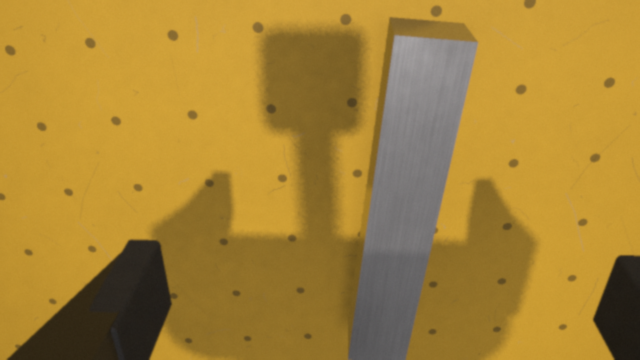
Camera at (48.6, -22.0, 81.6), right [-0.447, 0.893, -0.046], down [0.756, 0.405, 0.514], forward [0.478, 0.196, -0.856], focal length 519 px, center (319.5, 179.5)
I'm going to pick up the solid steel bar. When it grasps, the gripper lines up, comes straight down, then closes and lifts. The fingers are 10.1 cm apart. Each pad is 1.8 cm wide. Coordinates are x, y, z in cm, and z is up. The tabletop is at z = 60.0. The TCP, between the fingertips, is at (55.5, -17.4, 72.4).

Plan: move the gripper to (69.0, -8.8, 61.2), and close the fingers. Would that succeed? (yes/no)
no
